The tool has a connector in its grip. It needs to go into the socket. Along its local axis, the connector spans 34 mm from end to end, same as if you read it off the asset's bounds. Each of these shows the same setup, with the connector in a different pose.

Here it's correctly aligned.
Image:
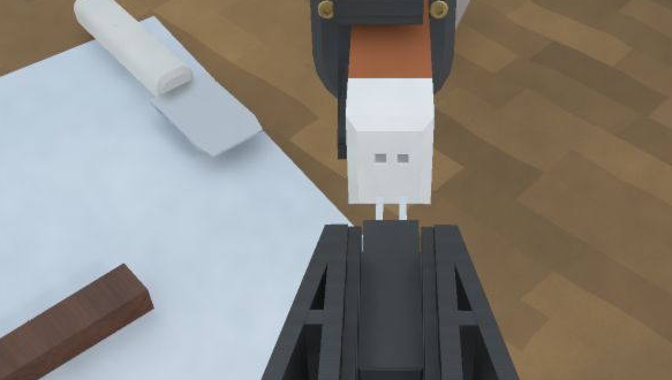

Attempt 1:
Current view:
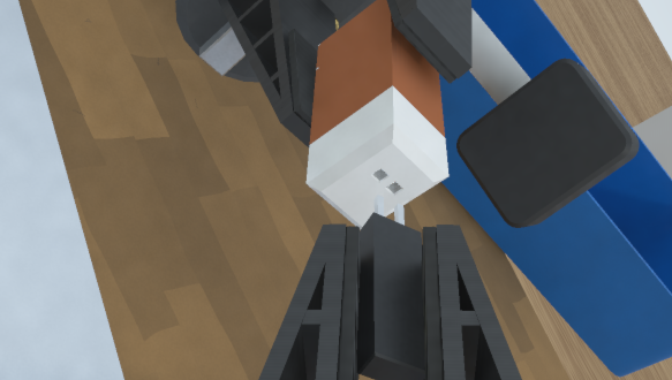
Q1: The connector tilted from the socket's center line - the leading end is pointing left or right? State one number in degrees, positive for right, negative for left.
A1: -0.4

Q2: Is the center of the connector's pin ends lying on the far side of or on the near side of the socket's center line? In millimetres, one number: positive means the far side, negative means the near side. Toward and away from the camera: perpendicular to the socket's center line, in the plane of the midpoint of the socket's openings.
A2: -1.4
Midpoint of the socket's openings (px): [387, 182]
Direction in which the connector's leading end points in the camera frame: [-0.01, -0.64, 0.77]
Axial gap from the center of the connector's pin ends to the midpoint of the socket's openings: 6.6 mm
